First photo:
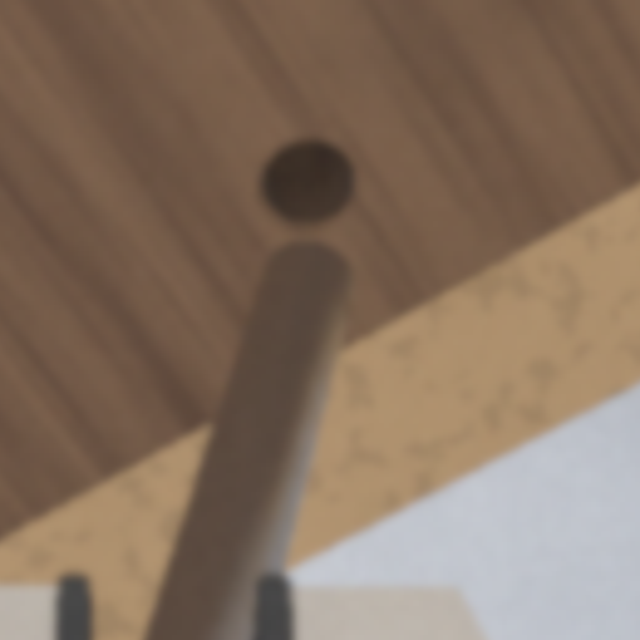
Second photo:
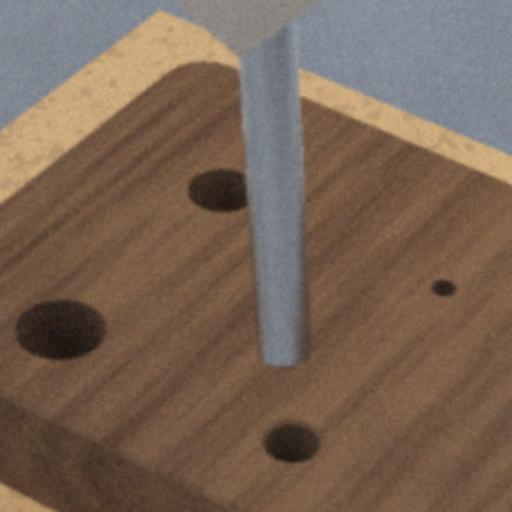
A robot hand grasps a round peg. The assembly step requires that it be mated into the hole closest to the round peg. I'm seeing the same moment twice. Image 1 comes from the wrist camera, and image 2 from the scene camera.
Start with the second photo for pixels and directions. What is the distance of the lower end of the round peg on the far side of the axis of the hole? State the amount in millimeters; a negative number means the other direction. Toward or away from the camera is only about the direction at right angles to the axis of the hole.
0.5
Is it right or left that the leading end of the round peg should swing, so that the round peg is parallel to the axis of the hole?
left
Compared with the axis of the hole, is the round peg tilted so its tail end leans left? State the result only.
yes
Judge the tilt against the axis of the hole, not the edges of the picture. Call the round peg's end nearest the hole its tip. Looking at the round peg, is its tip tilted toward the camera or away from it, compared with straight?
toward
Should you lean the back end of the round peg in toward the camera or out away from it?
toward
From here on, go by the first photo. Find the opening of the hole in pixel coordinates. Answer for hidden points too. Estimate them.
[309, 185]
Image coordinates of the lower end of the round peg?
[309, 279]
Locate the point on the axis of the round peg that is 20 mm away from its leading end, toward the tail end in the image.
[259, 453]
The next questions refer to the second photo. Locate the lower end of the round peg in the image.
[284, 355]
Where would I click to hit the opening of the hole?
[292, 440]
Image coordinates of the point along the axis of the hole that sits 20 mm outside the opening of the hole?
[294, 288]
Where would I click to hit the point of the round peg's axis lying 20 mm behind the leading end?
[274, 169]
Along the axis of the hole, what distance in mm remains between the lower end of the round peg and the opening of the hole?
11.0 mm
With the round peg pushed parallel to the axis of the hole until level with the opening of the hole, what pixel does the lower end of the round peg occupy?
[283, 437]
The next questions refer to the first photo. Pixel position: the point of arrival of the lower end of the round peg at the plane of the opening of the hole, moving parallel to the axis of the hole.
[296, 194]
